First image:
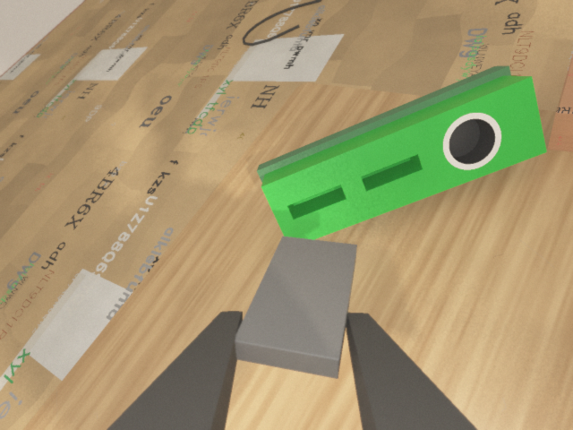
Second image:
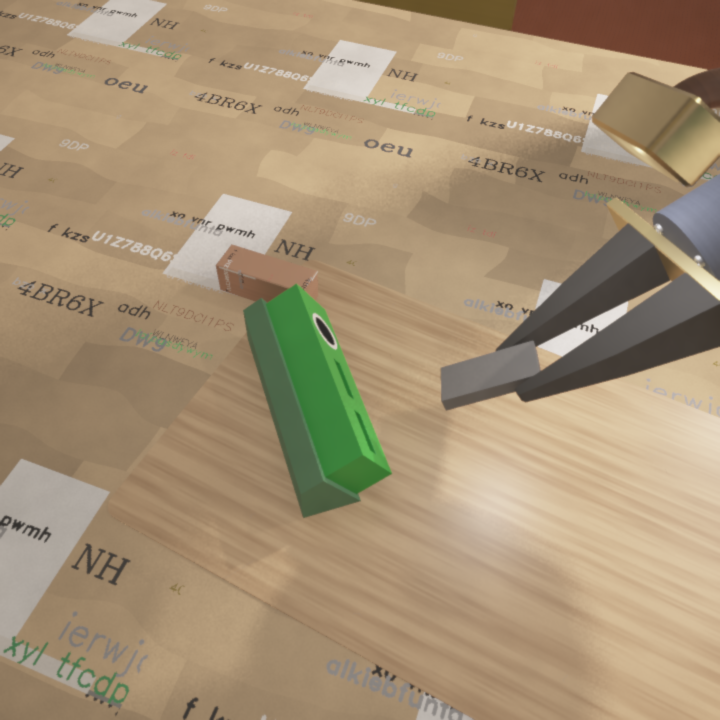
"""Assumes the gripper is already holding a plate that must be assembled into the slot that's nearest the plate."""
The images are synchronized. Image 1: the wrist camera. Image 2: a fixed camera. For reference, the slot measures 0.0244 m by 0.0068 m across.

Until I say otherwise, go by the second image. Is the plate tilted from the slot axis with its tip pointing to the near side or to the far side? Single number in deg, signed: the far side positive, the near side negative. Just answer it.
5

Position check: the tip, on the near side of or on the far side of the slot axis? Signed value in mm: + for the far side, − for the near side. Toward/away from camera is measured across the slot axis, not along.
-0.7

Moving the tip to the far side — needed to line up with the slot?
Yes

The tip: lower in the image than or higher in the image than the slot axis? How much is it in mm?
1.5 mm lower

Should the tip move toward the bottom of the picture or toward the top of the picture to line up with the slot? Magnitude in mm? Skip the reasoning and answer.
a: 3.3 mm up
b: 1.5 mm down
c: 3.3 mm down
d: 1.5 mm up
d

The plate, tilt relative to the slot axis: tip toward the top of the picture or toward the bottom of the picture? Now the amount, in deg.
15° up

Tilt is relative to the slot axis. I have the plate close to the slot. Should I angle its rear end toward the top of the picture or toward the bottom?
Top

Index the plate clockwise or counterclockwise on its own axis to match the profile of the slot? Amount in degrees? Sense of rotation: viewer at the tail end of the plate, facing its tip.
23° counterclockwise

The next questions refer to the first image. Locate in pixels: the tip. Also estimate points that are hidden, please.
[318, 248]

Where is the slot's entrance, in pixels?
[316, 202]

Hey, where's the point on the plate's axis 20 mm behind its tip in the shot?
[306, 287]

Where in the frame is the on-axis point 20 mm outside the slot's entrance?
[319, 219]

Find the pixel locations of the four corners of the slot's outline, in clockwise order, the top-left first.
[287, 206], [340, 185], [346, 199], [293, 219]

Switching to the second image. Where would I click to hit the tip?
[443, 388]

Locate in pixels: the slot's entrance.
[365, 431]

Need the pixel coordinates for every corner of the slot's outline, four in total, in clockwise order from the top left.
[353, 409], [360, 413], [376, 454], [370, 450]

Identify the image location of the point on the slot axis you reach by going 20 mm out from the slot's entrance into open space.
[399, 411]

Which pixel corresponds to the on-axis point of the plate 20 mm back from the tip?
[484, 377]

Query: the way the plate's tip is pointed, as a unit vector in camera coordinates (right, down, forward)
[-0.90, 0.28, 0.33]

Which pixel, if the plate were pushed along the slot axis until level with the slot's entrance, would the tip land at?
[366, 434]

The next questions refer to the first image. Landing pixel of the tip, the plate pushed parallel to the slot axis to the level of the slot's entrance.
[313, 204]

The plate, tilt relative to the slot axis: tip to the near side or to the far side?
Near side

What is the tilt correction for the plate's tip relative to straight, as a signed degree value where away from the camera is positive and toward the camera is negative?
+7°
